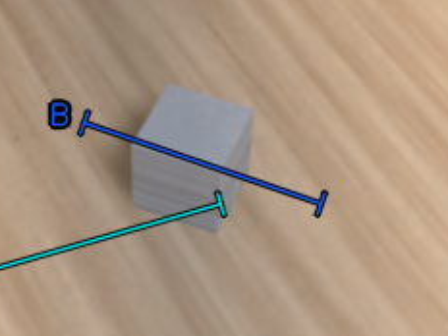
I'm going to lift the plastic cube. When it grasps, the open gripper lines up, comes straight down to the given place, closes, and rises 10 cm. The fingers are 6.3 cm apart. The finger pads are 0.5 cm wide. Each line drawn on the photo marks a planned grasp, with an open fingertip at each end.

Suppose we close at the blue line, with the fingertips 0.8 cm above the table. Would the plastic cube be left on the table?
No
